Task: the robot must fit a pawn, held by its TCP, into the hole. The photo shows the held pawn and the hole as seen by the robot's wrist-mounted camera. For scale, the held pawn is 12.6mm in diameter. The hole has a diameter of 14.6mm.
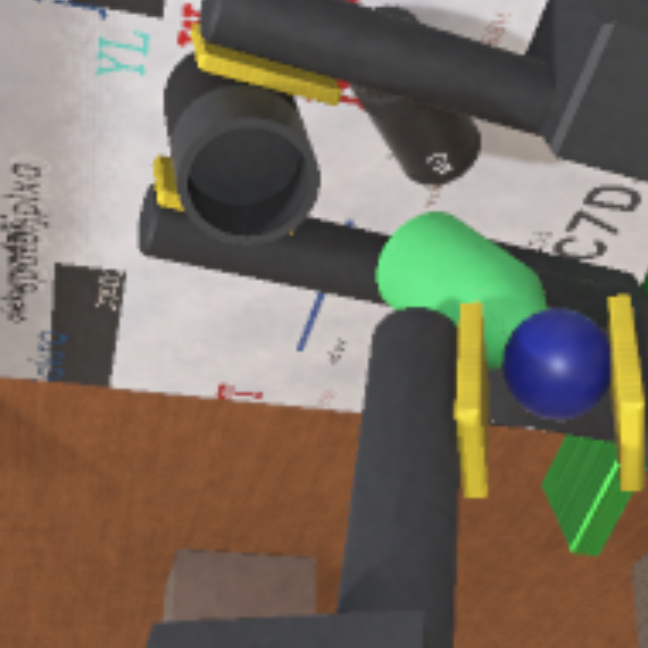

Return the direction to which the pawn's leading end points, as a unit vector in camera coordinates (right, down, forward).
[-0.59, -0.46, 0.67]
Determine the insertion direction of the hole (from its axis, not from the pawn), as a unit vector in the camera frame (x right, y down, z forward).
[-0.29, -0.57, 0.77]
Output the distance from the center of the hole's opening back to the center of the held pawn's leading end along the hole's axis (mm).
20.6 mm
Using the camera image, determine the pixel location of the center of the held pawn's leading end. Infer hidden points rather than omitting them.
(423, 261)
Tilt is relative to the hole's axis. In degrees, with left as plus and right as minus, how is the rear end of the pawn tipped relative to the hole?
-19°
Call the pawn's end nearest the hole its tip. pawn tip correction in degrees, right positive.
19
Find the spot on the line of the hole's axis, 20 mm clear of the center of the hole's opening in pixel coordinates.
(271, 266)
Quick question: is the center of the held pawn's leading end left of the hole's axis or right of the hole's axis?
Right
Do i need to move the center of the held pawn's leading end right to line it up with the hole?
No
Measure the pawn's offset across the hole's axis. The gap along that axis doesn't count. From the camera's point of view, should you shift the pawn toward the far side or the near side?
The near side
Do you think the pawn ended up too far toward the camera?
No
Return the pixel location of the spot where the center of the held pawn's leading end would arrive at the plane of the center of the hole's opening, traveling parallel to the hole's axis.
(387, 179)
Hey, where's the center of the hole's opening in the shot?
(249, 183)
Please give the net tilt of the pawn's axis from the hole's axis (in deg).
19°
